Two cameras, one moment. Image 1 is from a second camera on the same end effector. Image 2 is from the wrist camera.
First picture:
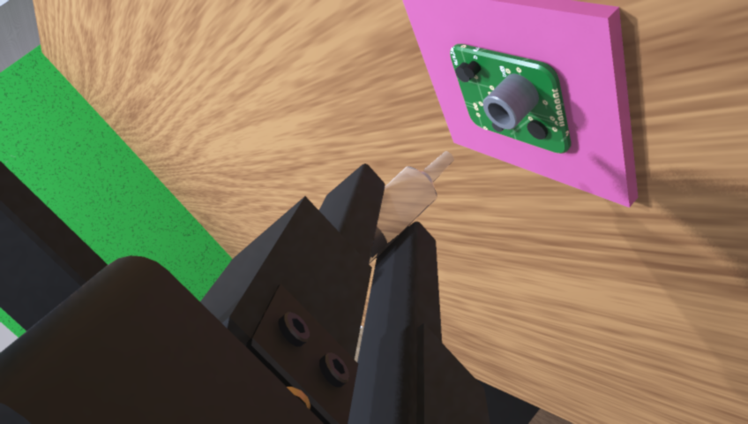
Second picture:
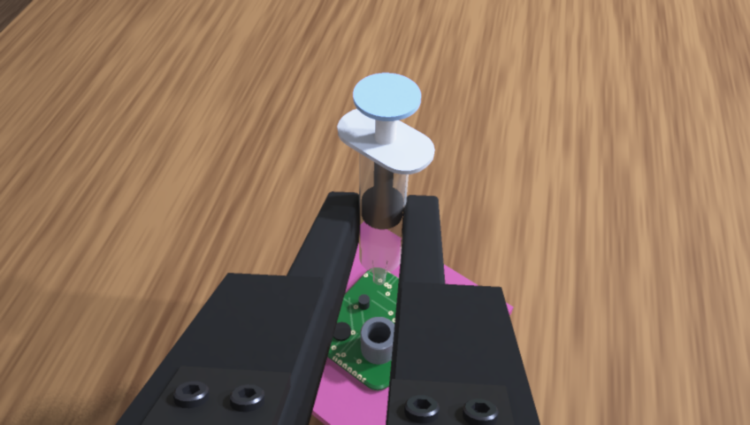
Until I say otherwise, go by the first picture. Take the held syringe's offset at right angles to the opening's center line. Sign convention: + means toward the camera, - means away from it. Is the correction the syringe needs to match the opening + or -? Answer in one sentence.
The correction is +.
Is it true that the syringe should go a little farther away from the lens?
No
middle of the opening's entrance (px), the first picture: (498, 113)
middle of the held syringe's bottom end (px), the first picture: (449, 156)
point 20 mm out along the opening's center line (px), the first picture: (459, 153)
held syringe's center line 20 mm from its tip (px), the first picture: (408, 195)
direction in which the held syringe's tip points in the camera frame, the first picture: [0.70, -0.66, 0.29]
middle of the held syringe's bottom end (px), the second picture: (379, 280)
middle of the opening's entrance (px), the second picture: (378, 332)
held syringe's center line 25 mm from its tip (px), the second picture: (381, 236)
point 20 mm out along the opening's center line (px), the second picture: (378, 303)
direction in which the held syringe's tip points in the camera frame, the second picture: [-0.02, 0.65, 0.76]
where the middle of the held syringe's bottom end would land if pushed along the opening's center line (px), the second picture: (379, 305)
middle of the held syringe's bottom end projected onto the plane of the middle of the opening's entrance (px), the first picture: (482, 122)
